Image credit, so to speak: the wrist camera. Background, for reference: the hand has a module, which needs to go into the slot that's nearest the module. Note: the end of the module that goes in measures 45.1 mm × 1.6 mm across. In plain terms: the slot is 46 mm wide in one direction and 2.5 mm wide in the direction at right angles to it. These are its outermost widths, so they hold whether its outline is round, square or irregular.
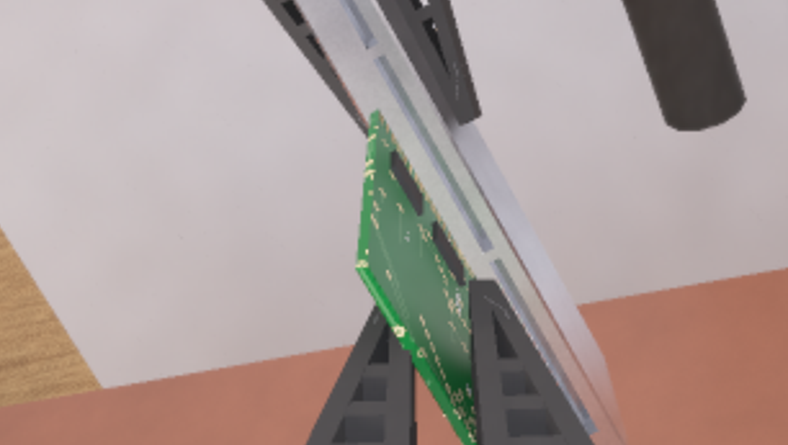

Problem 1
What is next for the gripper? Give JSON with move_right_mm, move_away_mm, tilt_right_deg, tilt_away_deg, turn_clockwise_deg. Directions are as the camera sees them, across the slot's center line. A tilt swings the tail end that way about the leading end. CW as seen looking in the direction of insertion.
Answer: {"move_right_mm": 0.1, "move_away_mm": 0.2, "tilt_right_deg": 0, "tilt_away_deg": 0, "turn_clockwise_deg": 0}

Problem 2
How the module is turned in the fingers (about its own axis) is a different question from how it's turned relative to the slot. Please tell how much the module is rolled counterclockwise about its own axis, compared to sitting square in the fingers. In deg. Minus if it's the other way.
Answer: 26
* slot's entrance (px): (435, 156)
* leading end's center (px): (438, 220)
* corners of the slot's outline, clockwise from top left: (373, 60), (384, 54), (494, 248), (483, 253)
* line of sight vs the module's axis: 24°
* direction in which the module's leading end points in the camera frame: [-0.02, -0.30, 0.95]
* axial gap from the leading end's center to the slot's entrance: 30 mm
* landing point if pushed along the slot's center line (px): (435, 155)
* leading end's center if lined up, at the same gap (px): (438, 221)
